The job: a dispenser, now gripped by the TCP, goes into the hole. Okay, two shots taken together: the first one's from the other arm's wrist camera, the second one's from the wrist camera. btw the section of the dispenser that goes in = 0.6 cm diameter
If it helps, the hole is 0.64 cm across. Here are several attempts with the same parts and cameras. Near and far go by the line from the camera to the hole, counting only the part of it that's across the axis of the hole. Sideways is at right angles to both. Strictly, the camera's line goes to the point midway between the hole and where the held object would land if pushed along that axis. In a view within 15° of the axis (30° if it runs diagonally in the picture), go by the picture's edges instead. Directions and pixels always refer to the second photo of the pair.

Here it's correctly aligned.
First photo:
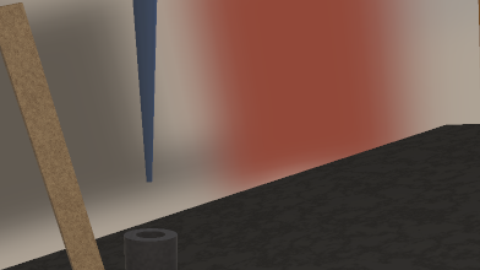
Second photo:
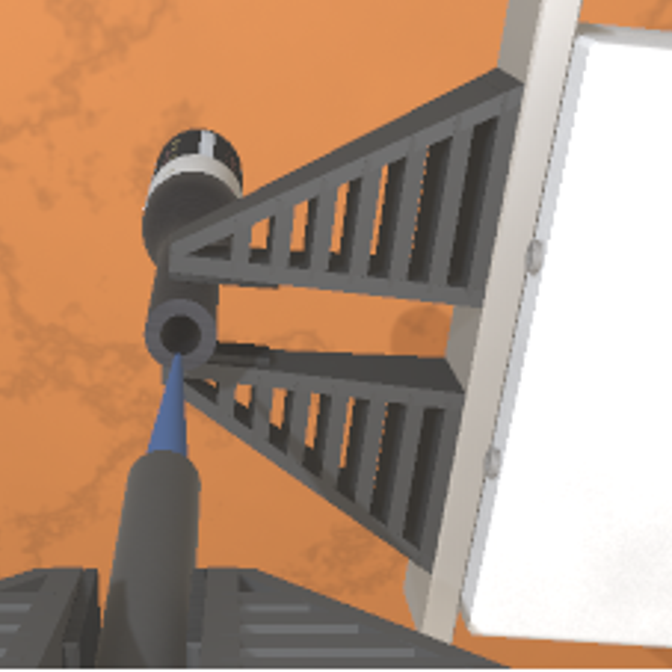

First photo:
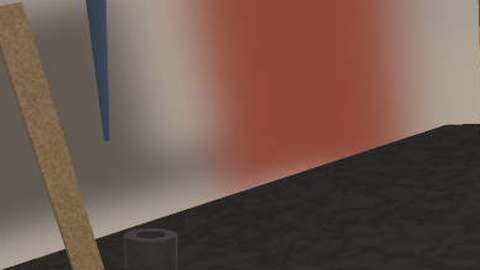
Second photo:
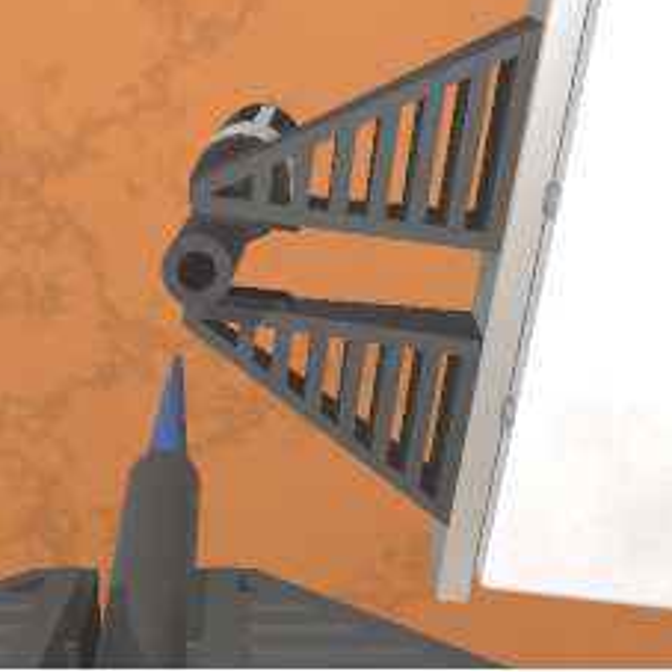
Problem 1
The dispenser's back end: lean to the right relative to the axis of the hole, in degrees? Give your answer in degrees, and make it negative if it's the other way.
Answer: 6
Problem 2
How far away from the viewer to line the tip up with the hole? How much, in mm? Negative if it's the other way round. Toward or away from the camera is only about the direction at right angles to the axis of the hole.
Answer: -7.7
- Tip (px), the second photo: (178, 357)
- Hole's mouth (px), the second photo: (196, 271)
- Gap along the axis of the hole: 19.4 mm

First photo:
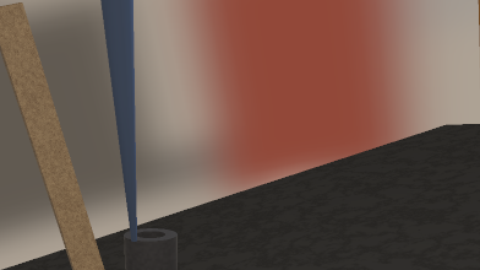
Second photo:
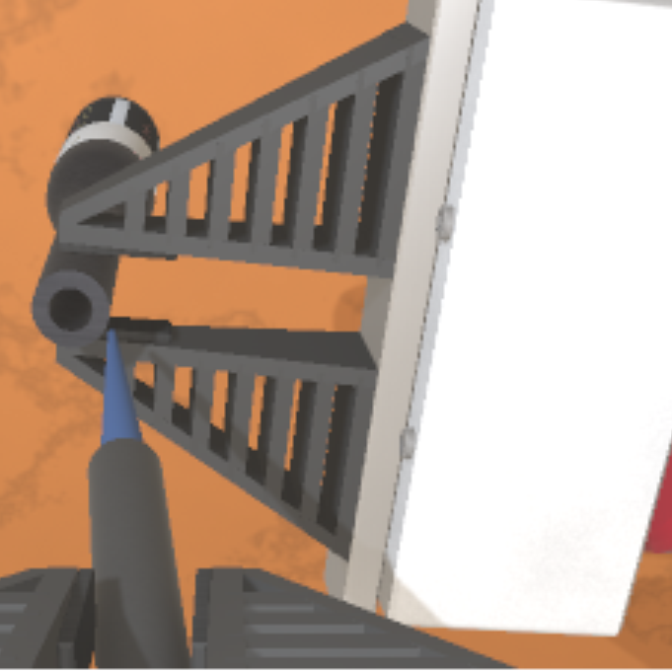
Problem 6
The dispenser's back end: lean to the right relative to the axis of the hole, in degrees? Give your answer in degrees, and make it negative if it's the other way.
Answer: 5
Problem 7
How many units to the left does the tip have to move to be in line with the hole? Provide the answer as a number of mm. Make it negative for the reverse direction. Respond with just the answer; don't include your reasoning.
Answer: 6.6
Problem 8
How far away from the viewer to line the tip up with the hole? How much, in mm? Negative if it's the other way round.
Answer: -1.9
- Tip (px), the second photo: (112, 333)
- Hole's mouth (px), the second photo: (70, 309)
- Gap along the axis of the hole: 0.2 mm

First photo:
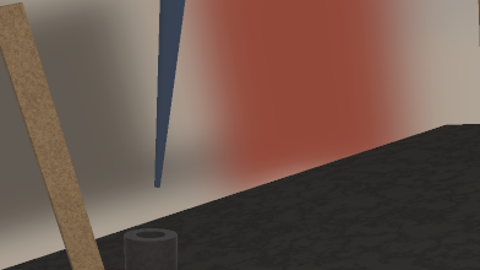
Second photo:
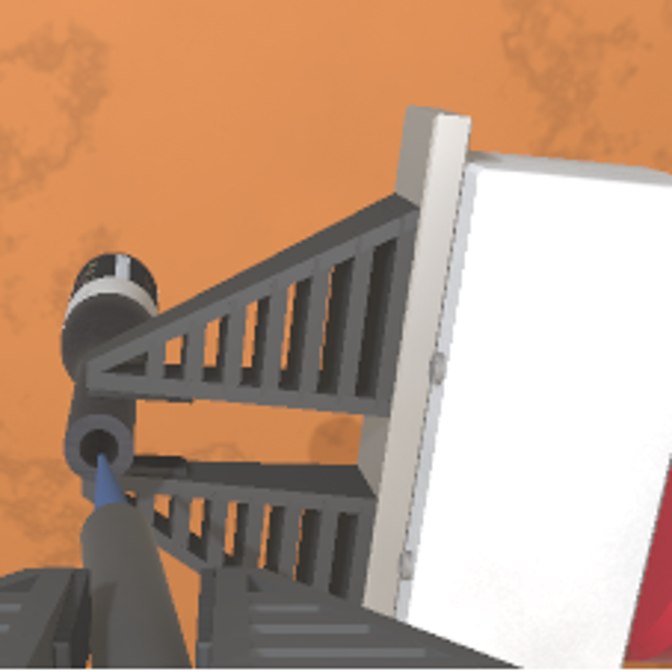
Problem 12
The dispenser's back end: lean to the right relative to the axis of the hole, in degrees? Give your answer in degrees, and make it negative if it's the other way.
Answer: 3
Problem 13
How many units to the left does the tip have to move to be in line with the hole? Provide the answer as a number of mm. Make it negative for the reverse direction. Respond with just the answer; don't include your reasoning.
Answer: 0.6
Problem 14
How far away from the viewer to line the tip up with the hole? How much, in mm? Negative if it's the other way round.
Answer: 1.7
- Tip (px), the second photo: (102, 457)
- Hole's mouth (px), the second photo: (98, 448)
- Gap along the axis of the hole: 10.2 mm
